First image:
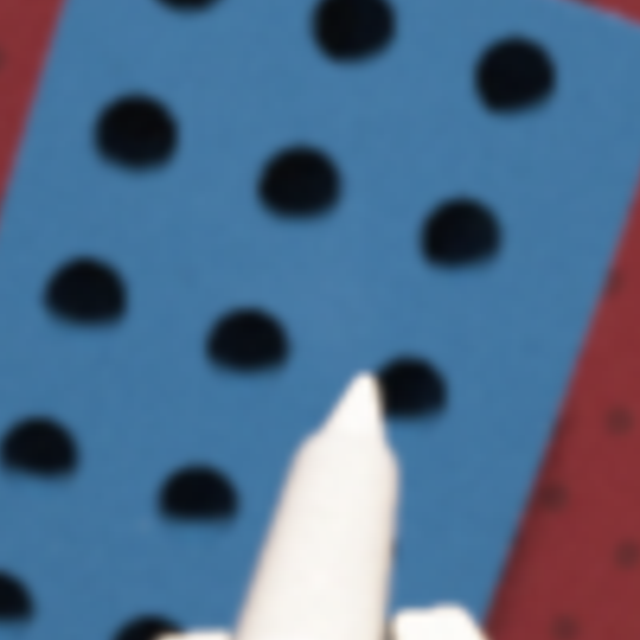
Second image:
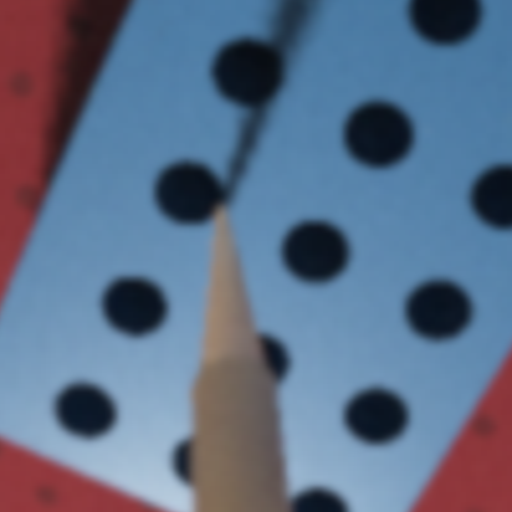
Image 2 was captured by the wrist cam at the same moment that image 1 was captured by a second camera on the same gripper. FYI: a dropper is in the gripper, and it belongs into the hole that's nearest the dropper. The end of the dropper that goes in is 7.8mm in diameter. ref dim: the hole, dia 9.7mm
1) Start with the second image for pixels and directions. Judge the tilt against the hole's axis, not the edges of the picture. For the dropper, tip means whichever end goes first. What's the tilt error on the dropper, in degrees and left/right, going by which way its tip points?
8° left

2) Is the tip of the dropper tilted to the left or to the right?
The tip is tilted to the left.

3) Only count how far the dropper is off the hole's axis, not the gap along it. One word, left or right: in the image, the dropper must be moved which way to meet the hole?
left

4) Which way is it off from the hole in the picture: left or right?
Right

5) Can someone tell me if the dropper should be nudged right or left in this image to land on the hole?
It should be nudged left.
